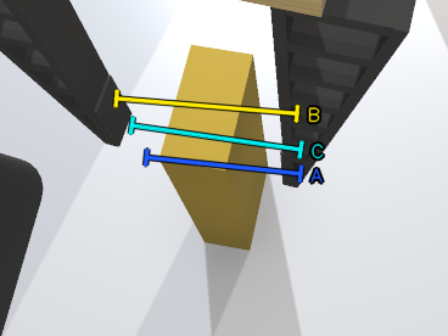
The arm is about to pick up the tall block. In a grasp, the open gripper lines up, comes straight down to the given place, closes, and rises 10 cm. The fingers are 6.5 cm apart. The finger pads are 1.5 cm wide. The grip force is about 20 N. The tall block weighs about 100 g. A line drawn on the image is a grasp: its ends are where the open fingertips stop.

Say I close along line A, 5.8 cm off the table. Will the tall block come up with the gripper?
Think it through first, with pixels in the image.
Open fingertips: (146, 157) and (300, 173)
Way in: clear.
The fingers overlap it by 5.0 cm from their tips.
Width at the pads: 2.3 cm
Once gripped, the pads press on it head-on.
Weight: about 100 g
Center of mass: (225, 163), 0.2 cm horizontally from the middle of where it's gripped
The pads can hold that.
Answer: Yes.
